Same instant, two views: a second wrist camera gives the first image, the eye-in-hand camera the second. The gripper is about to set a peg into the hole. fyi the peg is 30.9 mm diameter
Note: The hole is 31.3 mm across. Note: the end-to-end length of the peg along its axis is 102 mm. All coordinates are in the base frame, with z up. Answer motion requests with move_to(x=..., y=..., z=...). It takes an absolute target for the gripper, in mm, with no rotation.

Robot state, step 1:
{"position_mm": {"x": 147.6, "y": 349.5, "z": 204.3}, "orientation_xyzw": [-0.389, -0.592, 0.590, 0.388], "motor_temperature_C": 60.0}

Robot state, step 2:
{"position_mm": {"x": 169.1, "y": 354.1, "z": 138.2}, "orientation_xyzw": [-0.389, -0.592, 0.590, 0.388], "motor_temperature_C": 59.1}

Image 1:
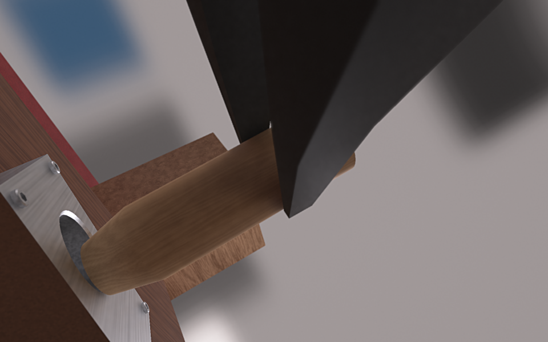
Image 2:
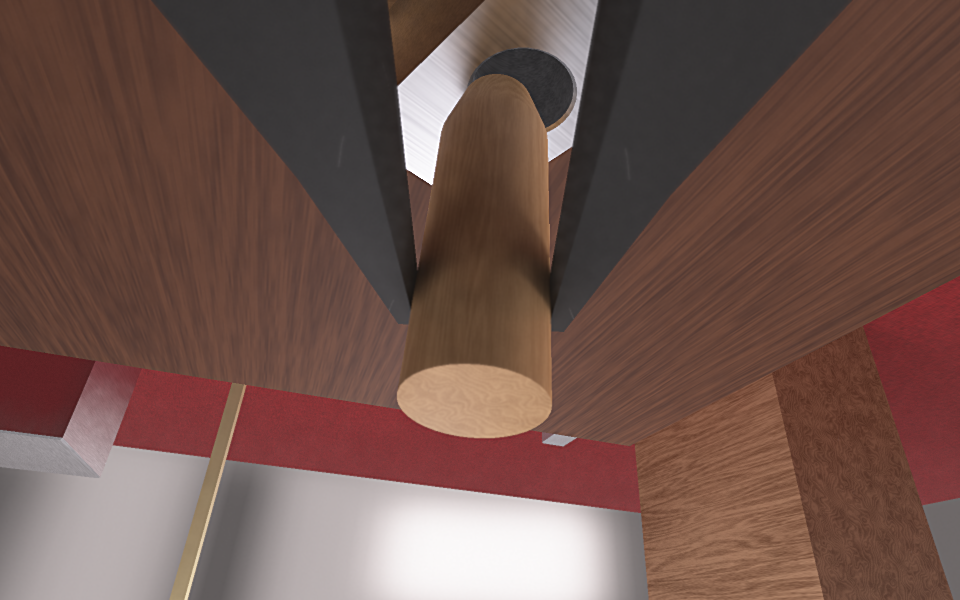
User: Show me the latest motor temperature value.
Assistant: 59.1 C
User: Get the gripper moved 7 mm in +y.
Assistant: move_to(x=169.1, y=361.1, z=138.2)
